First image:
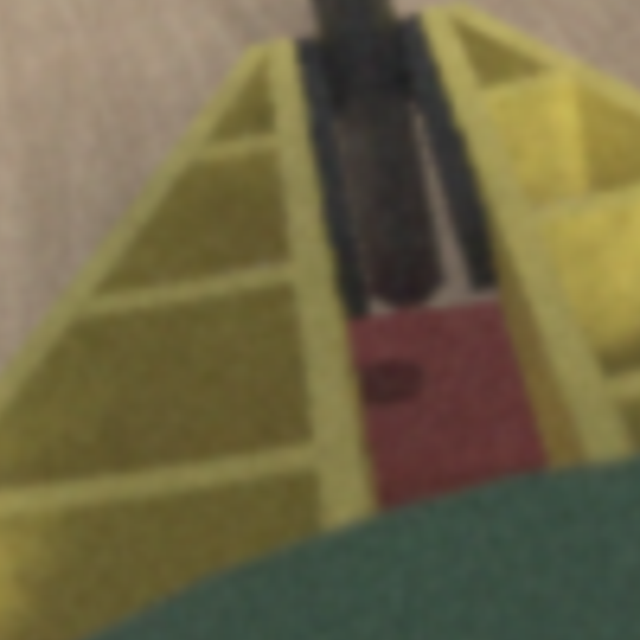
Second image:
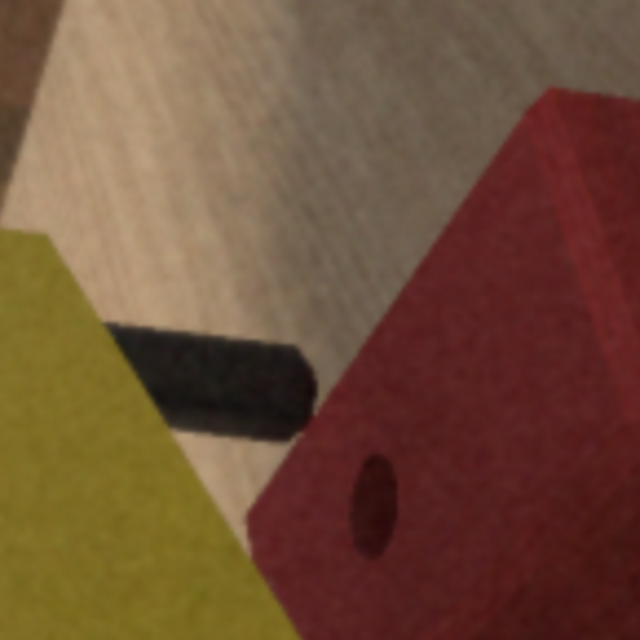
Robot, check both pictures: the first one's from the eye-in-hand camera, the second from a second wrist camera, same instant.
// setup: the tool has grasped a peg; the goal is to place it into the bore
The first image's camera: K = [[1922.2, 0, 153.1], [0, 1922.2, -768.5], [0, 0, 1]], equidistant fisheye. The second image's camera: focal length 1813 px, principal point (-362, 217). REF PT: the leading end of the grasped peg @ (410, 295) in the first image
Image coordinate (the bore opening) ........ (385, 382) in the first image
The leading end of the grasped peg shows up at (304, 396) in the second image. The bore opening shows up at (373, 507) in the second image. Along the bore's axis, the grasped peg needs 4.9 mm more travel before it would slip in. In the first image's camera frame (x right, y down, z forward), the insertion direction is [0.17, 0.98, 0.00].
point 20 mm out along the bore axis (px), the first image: (354, 199)
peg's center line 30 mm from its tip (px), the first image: (354, 13)
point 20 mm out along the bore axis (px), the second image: (92, 467)
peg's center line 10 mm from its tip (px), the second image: (164, 379)
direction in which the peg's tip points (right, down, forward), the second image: [0.99, 0.12, 0.01]
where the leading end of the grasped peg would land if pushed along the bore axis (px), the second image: (371, 406)
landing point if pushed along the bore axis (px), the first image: (416, 338)

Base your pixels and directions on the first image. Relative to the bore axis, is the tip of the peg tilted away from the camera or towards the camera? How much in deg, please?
0°

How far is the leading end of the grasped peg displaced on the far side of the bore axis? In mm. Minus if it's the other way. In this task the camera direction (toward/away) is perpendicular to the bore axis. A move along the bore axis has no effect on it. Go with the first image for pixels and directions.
6.4

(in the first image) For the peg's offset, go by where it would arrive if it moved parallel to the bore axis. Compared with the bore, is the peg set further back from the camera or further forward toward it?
Further back

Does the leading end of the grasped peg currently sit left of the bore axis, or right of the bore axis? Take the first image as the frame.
right

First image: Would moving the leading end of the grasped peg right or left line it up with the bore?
left

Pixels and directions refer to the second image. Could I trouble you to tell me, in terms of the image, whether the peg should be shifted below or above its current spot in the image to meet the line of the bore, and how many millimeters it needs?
Below, 7.0 mm

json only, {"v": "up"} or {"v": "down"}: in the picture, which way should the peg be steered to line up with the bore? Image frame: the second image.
{"v": "down"}
